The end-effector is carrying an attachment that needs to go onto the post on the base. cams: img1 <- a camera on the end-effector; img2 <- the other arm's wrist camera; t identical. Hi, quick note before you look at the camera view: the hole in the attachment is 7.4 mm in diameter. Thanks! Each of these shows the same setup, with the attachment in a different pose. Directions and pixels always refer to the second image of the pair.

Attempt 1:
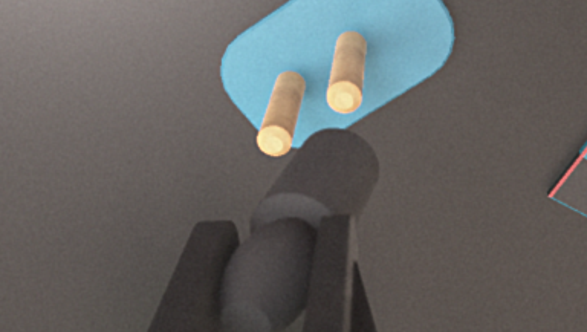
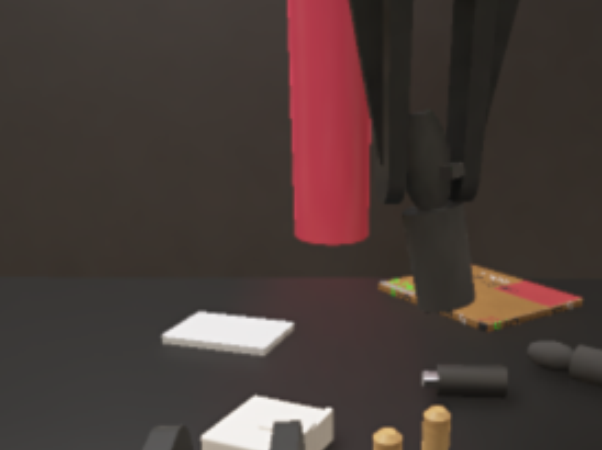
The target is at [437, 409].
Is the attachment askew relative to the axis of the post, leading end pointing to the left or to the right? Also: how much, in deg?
right, 12°
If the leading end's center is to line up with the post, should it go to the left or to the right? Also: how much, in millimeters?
left, 0.5 mm
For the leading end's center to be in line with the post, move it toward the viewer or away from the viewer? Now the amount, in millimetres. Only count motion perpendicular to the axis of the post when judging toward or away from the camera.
toward, 1.4 mm

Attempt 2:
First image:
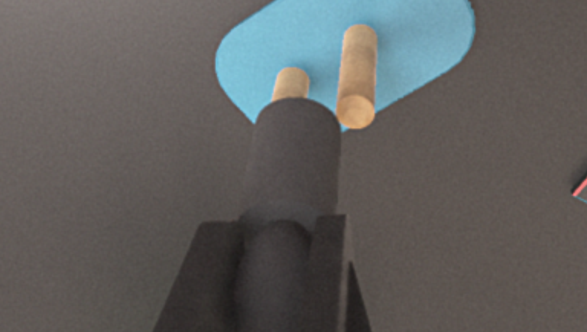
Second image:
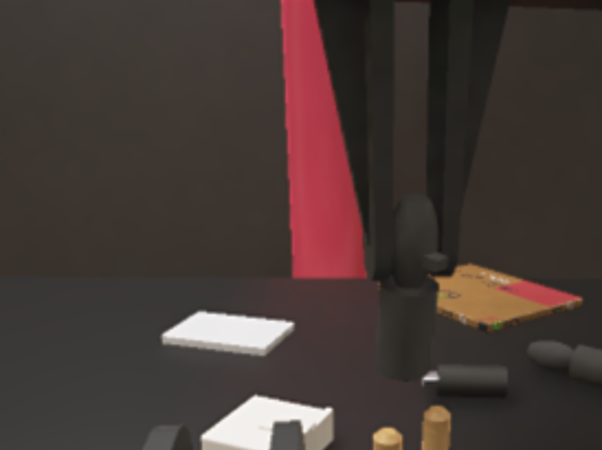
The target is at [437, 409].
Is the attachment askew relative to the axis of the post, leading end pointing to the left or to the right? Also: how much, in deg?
left, 2°
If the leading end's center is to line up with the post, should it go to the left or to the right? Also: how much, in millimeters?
right, 9.4 mm
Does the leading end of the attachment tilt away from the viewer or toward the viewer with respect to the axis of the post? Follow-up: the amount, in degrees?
away, 7°
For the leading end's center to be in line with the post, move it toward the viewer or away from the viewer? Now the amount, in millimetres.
toward, 2.0 mm

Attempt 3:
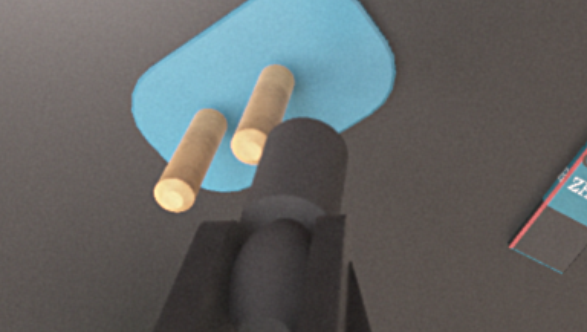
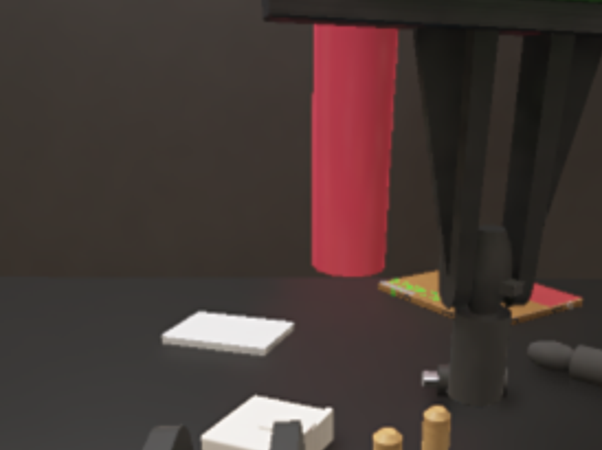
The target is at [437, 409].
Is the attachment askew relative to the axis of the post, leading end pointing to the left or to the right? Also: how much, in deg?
left, 1°
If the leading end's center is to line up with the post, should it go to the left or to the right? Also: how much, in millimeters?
left, 9.2 mm
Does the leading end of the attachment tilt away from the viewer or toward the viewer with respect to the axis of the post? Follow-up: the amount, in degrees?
away, 2°
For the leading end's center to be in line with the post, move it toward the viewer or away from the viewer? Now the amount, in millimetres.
toward, 4.4 mm

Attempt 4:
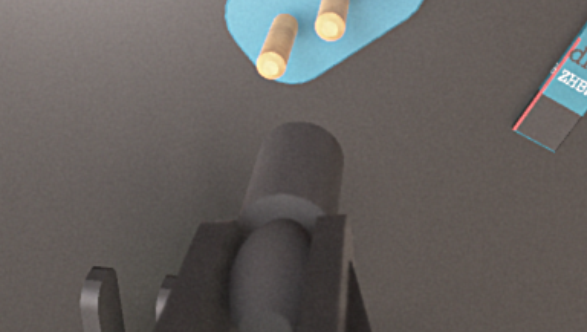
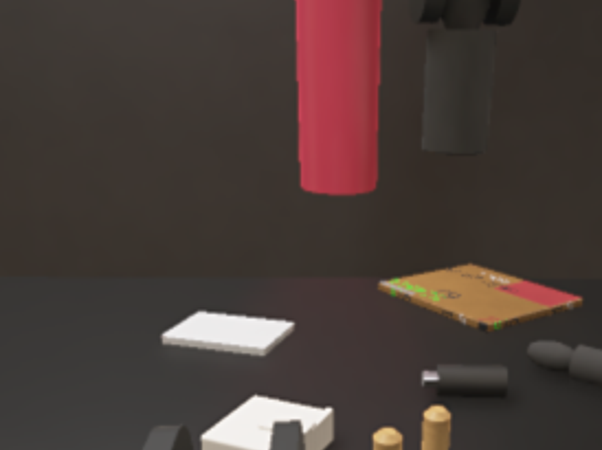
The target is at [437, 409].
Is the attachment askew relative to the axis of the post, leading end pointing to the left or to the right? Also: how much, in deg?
0°
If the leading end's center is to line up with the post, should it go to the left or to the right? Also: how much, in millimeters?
0.0 mm
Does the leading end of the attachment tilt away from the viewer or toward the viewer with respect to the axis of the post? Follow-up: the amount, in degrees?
0°
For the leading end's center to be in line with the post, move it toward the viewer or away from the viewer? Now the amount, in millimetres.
0.0 mm
